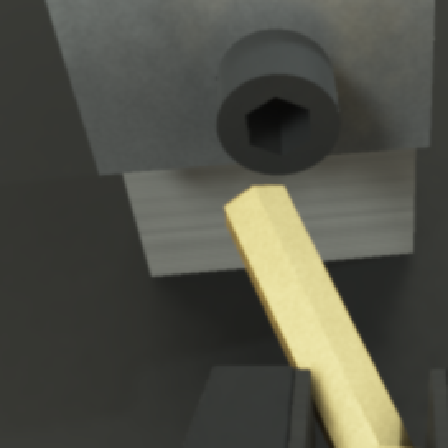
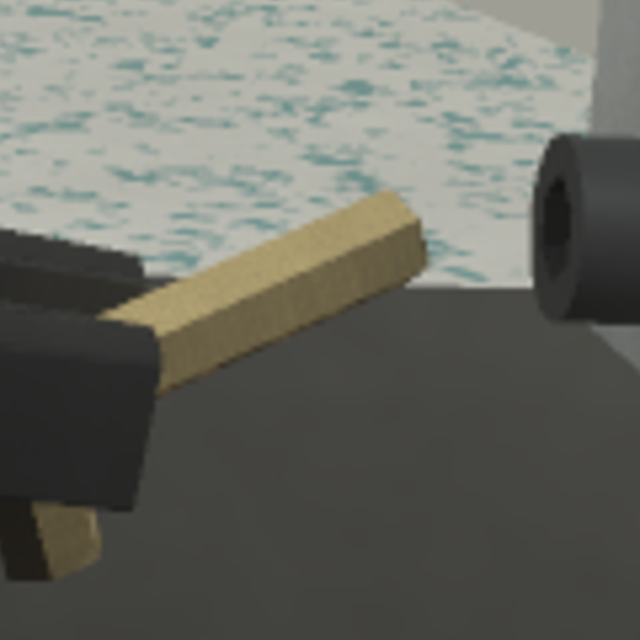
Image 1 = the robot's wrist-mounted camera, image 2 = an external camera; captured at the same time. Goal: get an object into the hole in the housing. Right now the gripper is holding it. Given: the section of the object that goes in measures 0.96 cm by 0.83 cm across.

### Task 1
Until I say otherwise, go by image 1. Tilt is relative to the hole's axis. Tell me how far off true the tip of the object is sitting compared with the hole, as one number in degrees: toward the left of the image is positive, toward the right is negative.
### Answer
21°

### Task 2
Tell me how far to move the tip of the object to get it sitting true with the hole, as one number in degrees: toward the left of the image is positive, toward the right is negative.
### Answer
-21°

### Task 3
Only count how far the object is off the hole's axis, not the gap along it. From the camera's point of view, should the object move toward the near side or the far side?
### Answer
Toward the near side.

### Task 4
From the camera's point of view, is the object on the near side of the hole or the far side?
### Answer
The far side.

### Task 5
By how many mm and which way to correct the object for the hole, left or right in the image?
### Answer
4 mm right

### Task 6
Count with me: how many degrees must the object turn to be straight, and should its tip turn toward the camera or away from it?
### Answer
19 degrees, away from the camera.

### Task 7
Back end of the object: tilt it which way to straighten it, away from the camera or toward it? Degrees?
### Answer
Toward the camera, 19°
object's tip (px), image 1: (252, 202)
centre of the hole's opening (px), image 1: (278, 127)
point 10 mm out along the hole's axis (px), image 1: (281, 171)
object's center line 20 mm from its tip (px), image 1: (314, 330)
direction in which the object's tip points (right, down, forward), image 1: [-0.42, -0.83, 0.36]
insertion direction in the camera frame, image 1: [-0.09, -0.72, 0.69]
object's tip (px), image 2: (404, 232)
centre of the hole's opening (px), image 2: (556, 228)
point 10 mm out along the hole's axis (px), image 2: (452, 224)
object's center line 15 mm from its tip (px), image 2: (271, 292)
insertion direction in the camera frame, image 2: [0.96, 0.05, 0.26]
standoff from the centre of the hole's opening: 13 mm
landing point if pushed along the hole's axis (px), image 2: (542, 238)
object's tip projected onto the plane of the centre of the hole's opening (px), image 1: (251, 140)
